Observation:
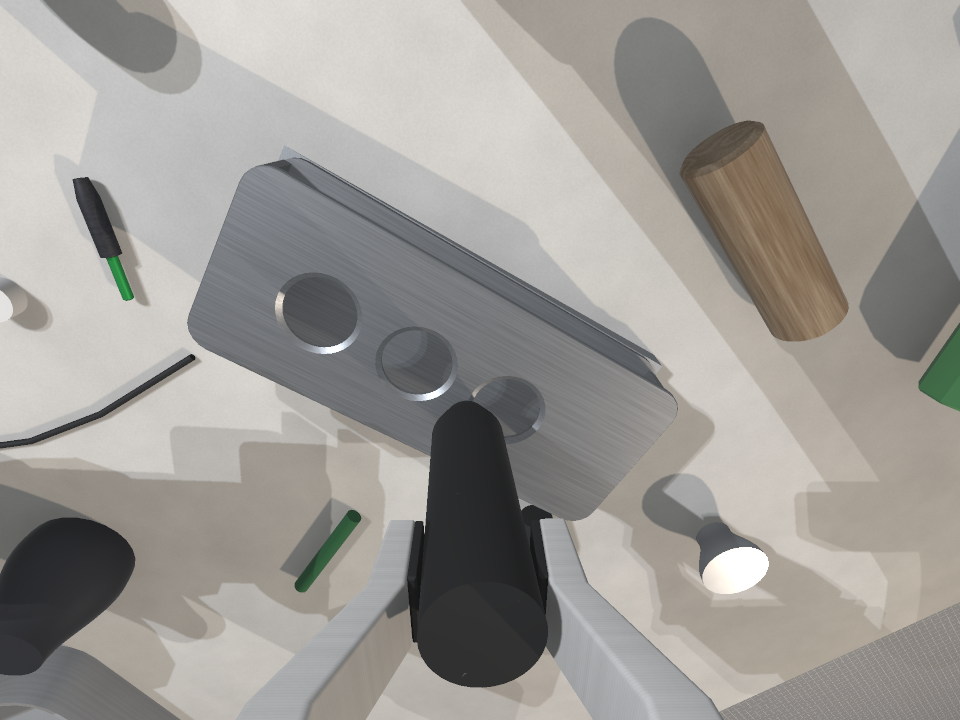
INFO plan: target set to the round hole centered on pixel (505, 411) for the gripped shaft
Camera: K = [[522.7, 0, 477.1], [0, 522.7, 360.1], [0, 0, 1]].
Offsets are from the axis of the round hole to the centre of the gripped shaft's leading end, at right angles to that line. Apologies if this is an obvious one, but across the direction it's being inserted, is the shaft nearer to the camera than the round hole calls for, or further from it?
further
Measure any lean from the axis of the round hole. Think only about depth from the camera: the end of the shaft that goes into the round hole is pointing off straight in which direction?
Away from the camera
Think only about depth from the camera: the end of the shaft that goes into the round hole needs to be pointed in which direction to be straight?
Toward the camera
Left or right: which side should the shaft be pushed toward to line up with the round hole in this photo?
right
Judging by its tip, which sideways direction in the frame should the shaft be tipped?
Right
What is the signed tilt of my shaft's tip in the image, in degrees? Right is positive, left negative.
-3°
